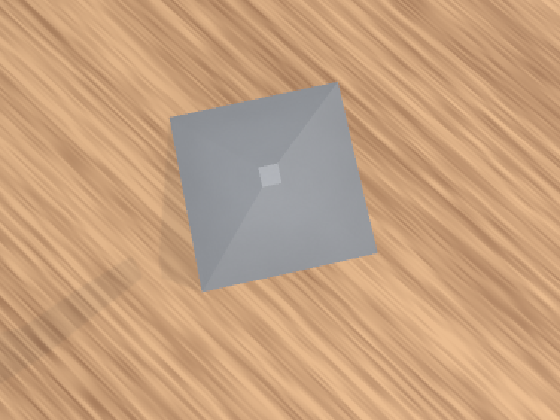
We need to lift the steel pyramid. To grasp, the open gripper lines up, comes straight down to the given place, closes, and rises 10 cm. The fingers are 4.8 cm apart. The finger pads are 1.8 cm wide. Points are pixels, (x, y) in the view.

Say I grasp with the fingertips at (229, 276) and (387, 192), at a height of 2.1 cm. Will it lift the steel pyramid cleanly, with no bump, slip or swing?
No
